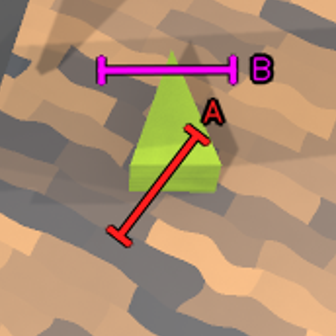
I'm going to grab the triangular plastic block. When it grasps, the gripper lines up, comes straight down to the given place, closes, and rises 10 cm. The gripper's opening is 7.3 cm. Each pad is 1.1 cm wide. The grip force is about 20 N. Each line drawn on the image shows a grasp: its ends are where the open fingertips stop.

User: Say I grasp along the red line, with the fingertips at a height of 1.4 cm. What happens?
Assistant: A finger hits the triangular plastic block on the way in.
